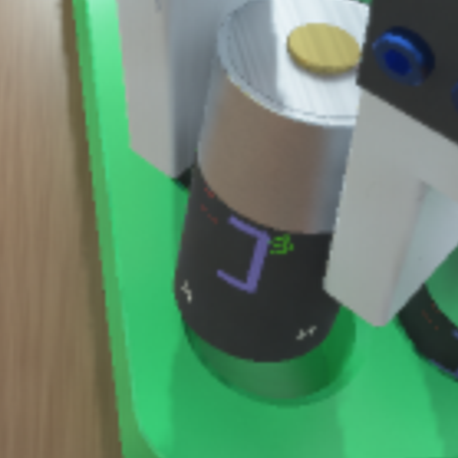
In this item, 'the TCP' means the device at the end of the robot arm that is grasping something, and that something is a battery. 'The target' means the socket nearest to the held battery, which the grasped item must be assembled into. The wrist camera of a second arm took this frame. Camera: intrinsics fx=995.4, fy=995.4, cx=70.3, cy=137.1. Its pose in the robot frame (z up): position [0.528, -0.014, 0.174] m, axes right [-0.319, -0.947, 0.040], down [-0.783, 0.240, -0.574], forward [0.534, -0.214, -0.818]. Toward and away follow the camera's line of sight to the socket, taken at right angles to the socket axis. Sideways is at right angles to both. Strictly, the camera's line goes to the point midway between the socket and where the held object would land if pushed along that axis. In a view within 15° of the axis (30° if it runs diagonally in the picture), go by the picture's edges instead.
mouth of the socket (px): (275, 314)
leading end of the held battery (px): (254, 293)
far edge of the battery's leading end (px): (281, 238)
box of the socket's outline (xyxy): [192, 241, 358, 394]
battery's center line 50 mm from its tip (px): (321, 52)
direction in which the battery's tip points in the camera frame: [-0.04, 0.71, 0.70]
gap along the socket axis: 9.0 mm
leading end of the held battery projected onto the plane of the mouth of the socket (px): (244, 317)
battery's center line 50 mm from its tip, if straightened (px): (334, 105)
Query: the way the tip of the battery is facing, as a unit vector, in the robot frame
[-0.17, 0.05, -0.98]
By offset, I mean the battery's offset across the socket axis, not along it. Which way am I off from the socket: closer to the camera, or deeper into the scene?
Closer to the camera.
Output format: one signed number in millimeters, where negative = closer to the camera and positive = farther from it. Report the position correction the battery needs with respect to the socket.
3.2
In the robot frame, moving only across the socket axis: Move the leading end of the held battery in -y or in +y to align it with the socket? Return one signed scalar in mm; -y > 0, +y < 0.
5.3
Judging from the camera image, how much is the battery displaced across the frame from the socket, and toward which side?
4.4 mm toward the left
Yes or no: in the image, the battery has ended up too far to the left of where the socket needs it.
Yes
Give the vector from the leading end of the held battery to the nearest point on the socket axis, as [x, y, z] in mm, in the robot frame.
[-1.0, -5.3, 0.0]
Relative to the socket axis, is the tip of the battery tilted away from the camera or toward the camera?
toward
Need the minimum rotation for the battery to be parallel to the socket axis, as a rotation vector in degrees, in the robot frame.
[-3, -10, 0]
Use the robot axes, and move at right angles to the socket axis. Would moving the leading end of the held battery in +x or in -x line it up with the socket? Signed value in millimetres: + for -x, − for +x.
1.0
